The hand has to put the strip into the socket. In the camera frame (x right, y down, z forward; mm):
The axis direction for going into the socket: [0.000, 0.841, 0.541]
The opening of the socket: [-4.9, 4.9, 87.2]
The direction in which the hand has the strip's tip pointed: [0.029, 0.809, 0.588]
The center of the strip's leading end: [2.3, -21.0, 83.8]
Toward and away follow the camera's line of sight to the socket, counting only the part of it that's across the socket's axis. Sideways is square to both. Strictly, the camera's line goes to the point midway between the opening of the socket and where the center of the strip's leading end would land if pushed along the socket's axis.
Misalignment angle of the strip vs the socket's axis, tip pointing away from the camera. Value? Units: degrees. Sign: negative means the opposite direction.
+3

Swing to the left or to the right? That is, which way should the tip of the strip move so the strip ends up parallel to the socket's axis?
left

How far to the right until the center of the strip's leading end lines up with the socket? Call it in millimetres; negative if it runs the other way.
-7.4

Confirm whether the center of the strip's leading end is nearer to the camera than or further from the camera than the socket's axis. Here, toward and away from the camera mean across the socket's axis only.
further
